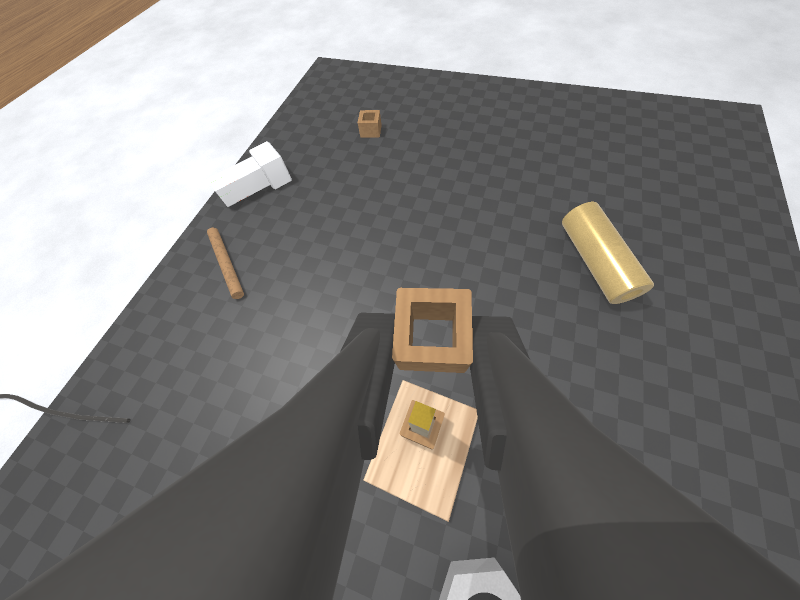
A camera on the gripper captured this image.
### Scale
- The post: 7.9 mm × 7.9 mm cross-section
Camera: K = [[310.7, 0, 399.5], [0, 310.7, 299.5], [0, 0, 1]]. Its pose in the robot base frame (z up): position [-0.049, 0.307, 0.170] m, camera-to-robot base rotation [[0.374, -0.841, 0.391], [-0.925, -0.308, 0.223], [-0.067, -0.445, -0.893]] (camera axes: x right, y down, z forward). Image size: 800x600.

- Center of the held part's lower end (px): (432, 338)
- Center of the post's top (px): (422, 415)
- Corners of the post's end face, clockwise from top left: (415, 400), (436, 409), (428, 430), (407, 422)
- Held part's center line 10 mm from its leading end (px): (432, 327)
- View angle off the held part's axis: 14°
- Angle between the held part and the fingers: 46°
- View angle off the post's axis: 6°
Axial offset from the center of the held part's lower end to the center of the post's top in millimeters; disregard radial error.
Hard to tell when looking along the axis: probably 41 to 54 mm. A look from the side would help.
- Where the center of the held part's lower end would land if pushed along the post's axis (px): (429, 378)
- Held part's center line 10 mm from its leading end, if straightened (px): (433, 323)
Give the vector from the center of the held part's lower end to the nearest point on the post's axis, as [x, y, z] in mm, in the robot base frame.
[-13.6, -2.0, 0.0]
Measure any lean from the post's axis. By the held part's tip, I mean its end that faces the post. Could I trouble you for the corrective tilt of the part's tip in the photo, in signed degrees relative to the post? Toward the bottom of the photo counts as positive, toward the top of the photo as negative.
+5°
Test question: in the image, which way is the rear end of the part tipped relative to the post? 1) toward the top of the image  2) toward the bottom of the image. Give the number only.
2
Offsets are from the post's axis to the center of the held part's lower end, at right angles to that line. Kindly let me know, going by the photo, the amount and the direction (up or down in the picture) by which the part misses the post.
Up, 13.4 mm
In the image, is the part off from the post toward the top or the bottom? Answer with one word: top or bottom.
top
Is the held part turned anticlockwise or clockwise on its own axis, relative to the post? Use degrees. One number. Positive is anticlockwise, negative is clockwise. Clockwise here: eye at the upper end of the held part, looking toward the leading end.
+18
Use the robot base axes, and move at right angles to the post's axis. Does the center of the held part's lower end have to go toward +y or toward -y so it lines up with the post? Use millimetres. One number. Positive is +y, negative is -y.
-2.0
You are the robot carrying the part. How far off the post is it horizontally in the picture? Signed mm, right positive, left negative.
+3.2 mm
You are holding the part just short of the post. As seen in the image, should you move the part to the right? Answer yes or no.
No
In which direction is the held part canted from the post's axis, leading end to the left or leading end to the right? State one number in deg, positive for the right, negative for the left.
+1
